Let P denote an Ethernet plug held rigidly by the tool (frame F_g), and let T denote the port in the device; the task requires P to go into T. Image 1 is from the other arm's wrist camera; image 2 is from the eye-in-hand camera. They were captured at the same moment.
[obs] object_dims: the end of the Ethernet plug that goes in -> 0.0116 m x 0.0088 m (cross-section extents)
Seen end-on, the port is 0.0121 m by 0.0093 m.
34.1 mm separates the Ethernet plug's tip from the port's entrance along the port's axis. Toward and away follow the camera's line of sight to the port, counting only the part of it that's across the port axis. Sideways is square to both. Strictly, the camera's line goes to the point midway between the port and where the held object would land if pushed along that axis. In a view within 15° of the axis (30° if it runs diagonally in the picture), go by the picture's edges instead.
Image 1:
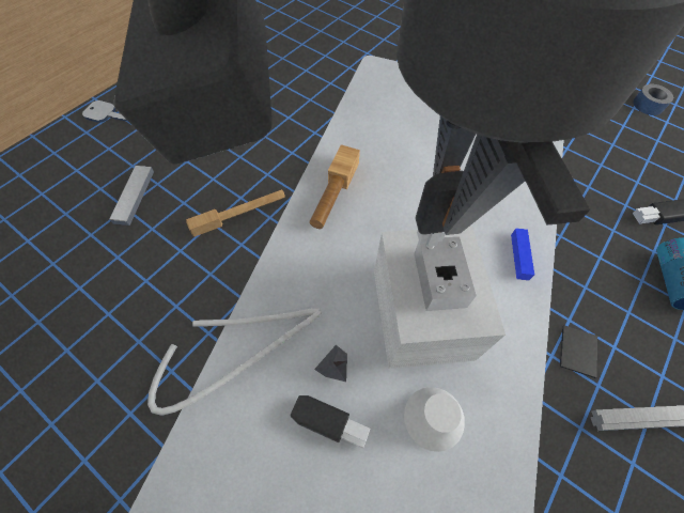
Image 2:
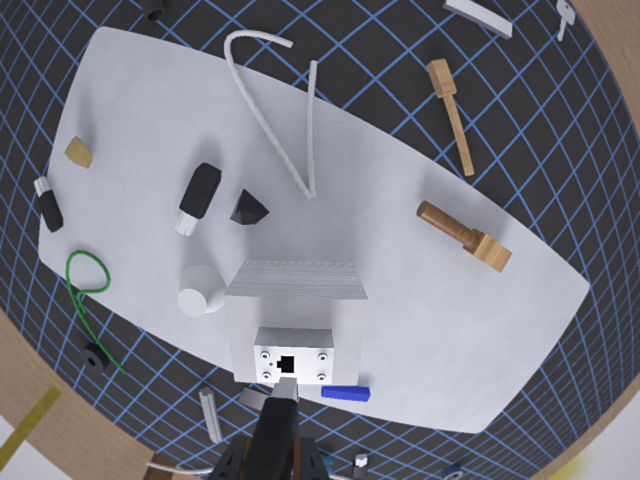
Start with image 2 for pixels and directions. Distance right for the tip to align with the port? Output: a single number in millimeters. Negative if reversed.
-1.8
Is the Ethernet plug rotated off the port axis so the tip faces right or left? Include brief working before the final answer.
Tip at (289, 387)
30 mm back along its center line: (274, 446)
If it were straight, that would be at (285, 450)
The difference has a component of 10.6 px left
At about 3.23 px/mm, that's 10.6 / 3.23 = 3.3 mm
Its rear end leans asin(3.3 / 30) = 6° that way, so its tip points right
Answer: Right
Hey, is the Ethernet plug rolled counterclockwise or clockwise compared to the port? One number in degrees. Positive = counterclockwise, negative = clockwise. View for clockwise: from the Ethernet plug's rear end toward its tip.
3
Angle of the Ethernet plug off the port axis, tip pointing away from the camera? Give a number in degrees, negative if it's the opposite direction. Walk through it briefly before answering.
If it were straight, the Ethernet plug would be seen about 45° from end-on
It's seen about 42° from end-on
Its rear end leans 45 - 42 = 3° closer to the camera, so its tip points farther from the camera
Answer: 3
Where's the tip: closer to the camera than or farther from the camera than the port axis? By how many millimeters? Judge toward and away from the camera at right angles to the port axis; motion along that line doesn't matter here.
Closer, 17.1 mm
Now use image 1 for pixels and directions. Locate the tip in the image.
(429, 236)
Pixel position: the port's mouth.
(446, 271)
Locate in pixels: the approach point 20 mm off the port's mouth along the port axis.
(455, 254)
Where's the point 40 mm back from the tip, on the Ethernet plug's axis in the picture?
(446, 194)
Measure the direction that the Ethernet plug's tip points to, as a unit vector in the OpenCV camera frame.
[0.02, 0.40, 0.92]
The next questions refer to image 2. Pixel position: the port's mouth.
(287, 364)
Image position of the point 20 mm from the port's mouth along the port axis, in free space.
(285, 391)
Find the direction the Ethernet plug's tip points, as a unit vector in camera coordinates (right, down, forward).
[0.07, -0.21, 0.98]
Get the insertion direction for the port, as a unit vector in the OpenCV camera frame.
[-0.03, -0.27, 0.96]
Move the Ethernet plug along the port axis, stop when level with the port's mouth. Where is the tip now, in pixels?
(293, 338)
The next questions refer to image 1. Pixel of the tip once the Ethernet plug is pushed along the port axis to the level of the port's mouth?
(416, 268)
